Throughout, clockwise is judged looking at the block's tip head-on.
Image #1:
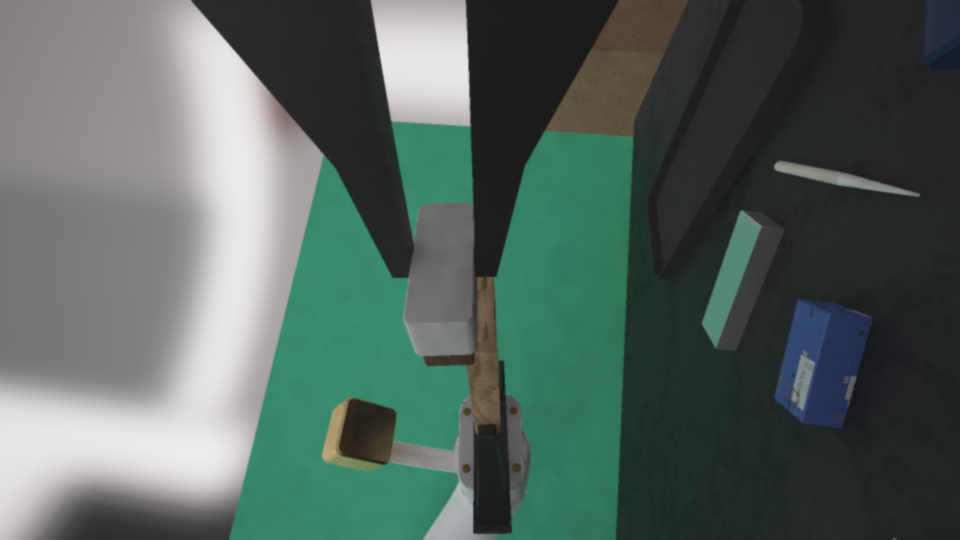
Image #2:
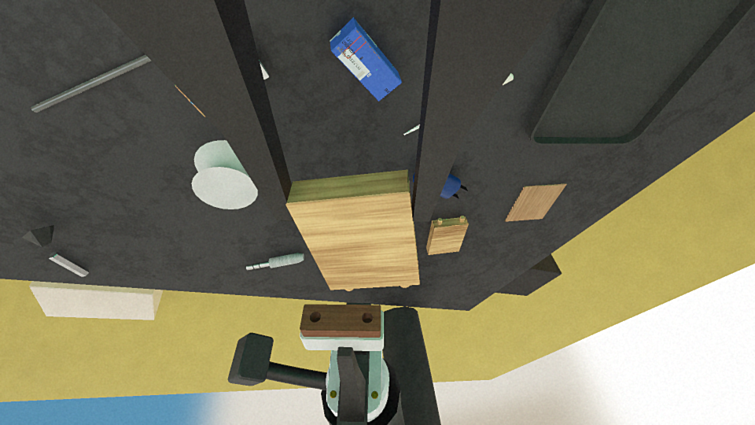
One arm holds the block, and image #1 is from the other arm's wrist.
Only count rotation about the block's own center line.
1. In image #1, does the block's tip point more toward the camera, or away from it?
toward
